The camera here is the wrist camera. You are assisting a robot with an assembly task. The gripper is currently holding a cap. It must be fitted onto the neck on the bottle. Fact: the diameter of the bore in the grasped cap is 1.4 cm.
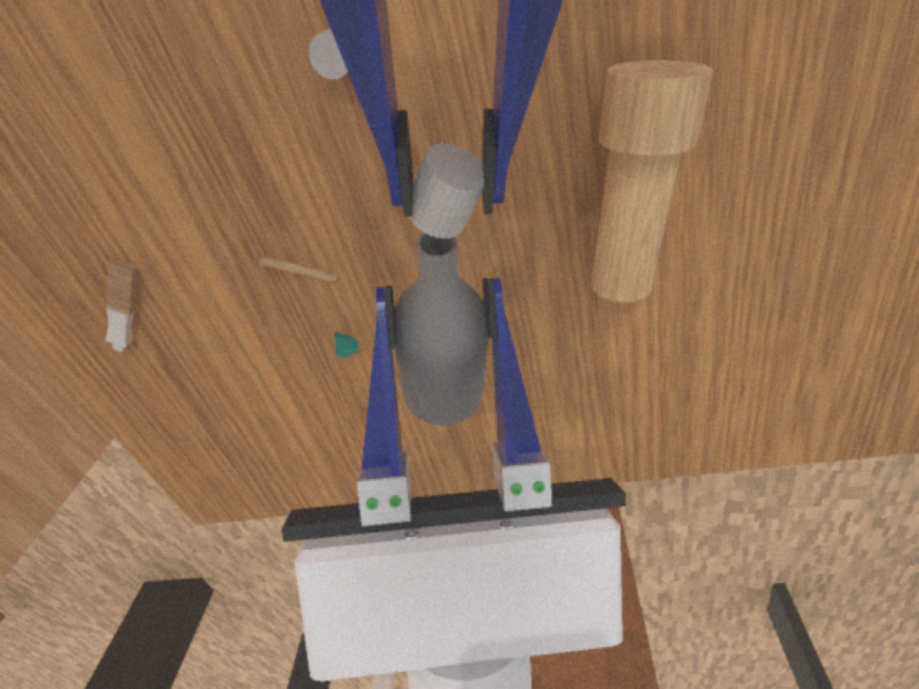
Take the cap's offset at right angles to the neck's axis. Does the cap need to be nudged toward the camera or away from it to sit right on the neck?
Away from it
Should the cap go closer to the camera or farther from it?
Farther
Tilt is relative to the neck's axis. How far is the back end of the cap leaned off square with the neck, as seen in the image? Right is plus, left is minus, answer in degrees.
20°
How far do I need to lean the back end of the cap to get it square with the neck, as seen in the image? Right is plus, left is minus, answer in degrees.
-20°
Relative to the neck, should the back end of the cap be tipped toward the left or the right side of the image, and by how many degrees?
Toward the left side, 20 degrees
